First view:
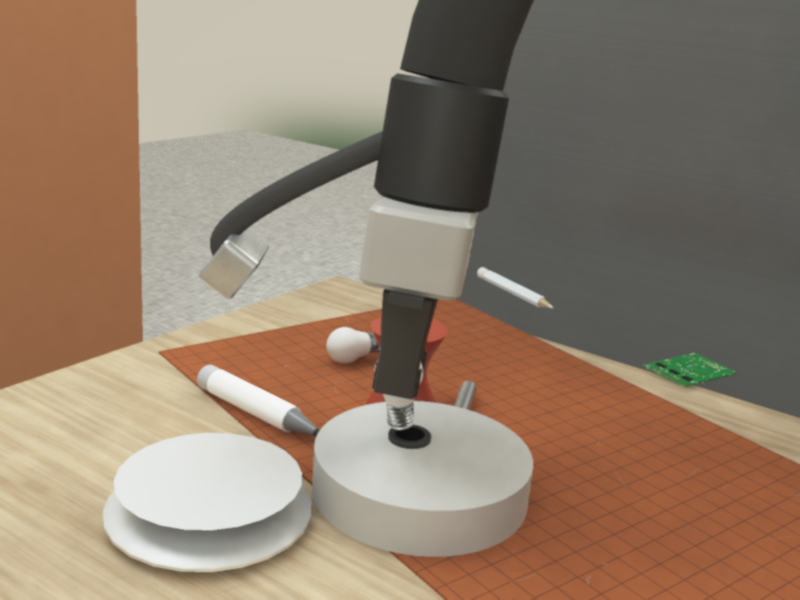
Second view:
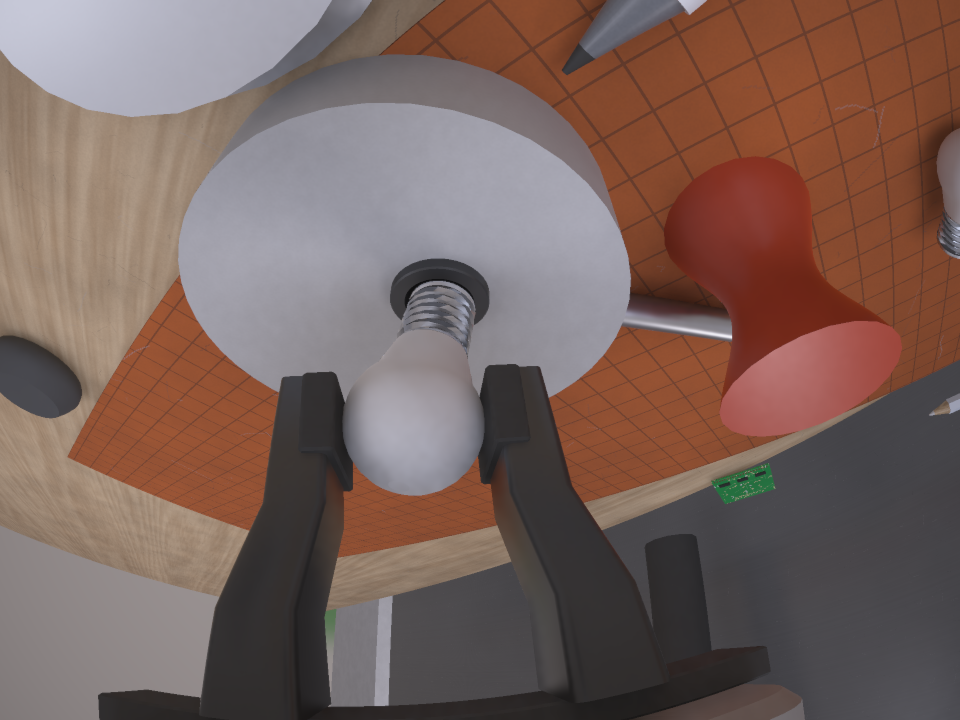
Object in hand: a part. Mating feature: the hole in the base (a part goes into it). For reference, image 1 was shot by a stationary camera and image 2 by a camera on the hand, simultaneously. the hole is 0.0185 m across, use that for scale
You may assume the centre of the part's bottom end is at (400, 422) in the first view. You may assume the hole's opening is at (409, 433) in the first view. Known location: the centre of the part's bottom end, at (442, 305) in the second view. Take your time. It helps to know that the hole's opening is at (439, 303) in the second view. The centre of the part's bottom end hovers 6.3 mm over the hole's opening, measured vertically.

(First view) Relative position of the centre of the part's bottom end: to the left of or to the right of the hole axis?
left

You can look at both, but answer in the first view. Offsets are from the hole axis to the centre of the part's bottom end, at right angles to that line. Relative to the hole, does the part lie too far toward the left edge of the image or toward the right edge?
It lies too far toward the left edge.

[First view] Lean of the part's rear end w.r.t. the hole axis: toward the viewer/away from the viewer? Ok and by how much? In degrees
toward, 7.1°

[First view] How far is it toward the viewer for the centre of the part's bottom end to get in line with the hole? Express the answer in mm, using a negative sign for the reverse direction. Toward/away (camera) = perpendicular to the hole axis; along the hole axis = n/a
1.4

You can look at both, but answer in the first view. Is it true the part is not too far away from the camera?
No

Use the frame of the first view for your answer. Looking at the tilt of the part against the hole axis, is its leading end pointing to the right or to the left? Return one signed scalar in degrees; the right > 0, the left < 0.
5.8

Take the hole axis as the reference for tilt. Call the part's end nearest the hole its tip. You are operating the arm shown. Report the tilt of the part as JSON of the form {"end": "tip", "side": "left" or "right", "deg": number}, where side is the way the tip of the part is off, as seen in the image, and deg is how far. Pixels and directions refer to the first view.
{"end": "tip", "side": "right", "deg": 5.8}
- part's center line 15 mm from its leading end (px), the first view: (399, 401)
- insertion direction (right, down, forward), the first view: [-0.08, 0.94, 0.34]
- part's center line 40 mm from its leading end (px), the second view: (408, 443)
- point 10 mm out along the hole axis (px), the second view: (437, 333)
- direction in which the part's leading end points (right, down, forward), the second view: [0.12, -0.74, 0.66]
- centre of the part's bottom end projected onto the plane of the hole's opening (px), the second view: (443, 287)
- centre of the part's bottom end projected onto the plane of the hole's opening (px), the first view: (399, 431)

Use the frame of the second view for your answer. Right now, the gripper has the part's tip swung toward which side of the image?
Right

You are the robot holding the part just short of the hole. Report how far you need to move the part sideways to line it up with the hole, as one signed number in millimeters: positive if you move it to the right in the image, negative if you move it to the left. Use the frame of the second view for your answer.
-0.8 mm

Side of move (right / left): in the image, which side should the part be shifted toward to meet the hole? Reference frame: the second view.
Left
